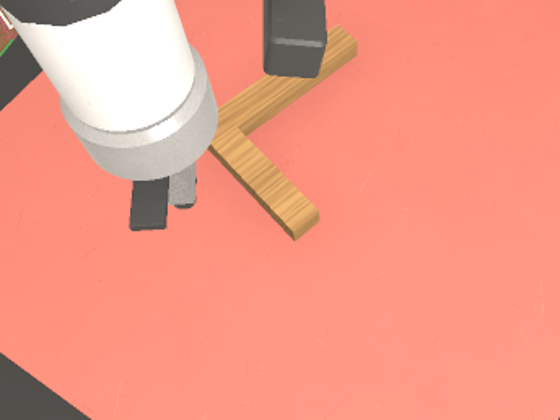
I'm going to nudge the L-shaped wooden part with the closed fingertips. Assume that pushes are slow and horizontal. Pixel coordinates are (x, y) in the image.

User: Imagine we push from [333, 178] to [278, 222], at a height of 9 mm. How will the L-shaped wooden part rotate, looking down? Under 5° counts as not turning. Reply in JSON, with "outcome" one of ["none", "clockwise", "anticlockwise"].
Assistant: {"outcome": "clockwise"}
